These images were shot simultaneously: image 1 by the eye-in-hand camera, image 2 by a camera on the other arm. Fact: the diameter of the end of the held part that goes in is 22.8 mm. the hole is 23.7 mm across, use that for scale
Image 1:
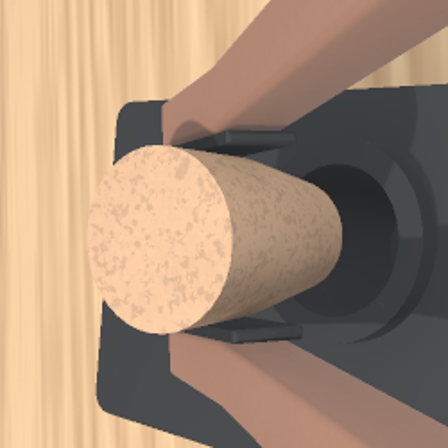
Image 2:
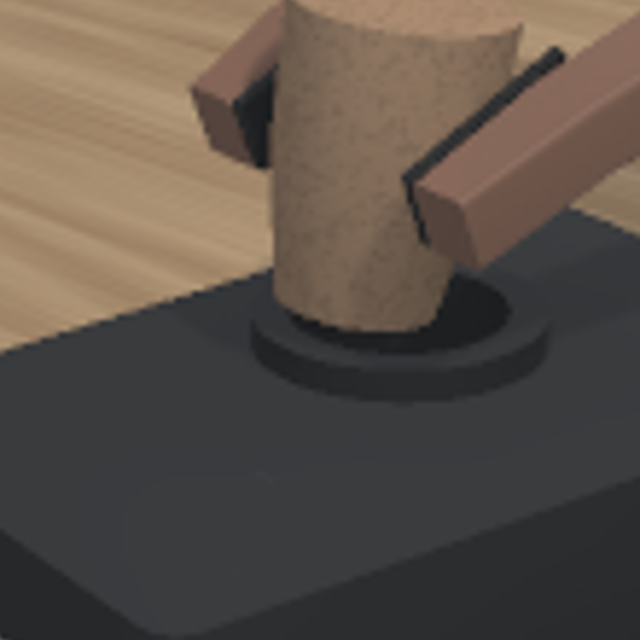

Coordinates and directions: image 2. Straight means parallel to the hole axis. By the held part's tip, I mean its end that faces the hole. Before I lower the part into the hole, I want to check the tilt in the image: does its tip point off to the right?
No

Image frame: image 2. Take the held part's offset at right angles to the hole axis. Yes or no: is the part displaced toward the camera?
Yes

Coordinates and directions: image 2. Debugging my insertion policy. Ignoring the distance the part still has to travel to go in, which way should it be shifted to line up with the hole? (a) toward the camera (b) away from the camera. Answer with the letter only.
b

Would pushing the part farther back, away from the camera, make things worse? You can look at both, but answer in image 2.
No

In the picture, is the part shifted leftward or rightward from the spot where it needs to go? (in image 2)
It's shifted leftward.

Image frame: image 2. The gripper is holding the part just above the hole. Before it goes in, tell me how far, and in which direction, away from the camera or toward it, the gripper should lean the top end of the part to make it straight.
3 degrees, toward the camera
